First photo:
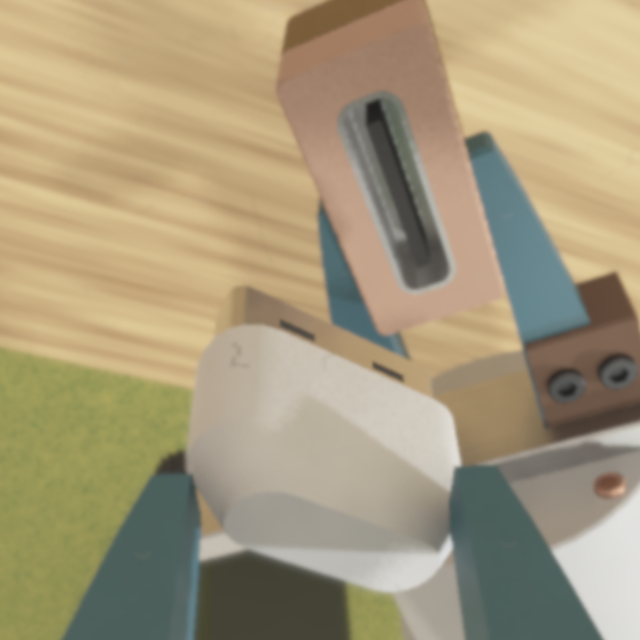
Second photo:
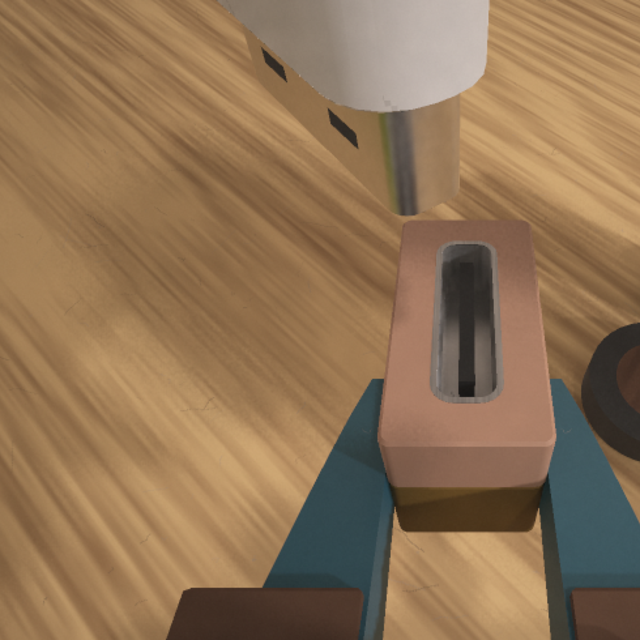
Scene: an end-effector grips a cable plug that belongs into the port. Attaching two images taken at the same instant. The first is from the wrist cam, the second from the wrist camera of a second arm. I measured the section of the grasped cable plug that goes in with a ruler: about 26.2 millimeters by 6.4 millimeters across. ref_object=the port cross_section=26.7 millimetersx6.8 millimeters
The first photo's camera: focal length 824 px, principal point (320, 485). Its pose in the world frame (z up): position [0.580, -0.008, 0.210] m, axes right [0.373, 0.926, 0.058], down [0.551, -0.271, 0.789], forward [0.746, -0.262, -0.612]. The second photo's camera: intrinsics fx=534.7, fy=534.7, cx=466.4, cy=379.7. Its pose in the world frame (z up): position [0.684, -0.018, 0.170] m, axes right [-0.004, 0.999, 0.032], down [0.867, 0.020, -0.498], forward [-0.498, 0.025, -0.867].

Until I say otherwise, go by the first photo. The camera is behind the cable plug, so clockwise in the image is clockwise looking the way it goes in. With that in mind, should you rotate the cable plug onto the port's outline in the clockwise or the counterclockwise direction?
Rotate it in the clockwise direction.

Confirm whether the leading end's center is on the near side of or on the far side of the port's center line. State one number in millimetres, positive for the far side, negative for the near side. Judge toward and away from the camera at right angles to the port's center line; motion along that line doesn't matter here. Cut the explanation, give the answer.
4.9

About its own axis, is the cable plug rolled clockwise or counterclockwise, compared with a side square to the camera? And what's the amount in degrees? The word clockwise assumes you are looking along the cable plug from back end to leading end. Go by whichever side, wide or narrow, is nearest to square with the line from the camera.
clockwise, 33°

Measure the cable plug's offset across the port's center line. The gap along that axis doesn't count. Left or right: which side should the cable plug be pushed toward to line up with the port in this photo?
right

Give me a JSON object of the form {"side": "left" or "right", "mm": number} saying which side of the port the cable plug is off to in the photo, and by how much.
{"side": "left", "mm": 9.3}

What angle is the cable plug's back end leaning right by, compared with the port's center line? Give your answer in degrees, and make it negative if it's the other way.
2

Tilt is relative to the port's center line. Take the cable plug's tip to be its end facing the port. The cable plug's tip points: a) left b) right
a

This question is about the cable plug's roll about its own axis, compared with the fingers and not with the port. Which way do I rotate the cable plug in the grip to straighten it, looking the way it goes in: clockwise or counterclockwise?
counterclockwise

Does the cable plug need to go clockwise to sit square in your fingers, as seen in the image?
No

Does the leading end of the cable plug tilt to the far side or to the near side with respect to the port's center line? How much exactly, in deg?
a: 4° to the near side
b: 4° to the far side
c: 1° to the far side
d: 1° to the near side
a

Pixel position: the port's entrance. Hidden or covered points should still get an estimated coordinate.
(400, 201)

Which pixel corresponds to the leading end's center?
(327, 347)

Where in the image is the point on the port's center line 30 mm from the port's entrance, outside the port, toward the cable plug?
(412, 338)

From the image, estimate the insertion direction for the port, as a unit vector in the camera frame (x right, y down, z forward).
[0.02, -0.71, 0.70]

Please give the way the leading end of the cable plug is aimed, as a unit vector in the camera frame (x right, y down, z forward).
[-0.02, -0.76, 0.65]

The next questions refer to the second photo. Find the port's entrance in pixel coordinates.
(466, 311)

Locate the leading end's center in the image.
(350, 129)

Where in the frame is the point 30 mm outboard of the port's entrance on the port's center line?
(466, 50)

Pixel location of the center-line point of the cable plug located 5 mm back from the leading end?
(339, 71)

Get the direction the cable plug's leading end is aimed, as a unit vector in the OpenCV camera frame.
[-0.02, 0.55, 0.83]

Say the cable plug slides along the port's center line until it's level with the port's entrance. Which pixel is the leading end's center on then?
(383, 321)

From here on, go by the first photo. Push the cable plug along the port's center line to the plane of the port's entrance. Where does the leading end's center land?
(330, 239)

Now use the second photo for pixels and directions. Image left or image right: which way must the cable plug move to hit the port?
Image right

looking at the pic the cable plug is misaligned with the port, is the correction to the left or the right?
to the right
